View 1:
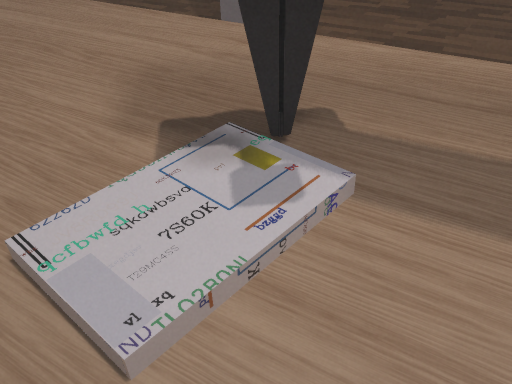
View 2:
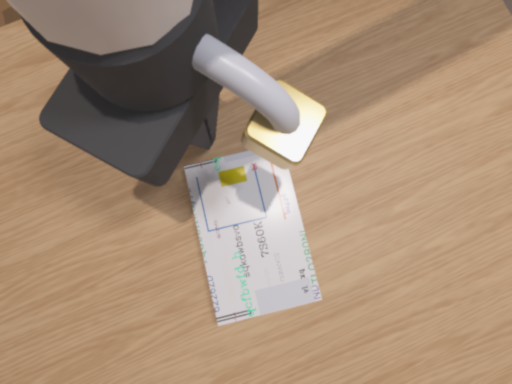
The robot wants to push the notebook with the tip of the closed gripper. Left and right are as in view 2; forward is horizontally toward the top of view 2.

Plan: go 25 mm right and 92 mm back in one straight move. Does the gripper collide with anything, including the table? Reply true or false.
true
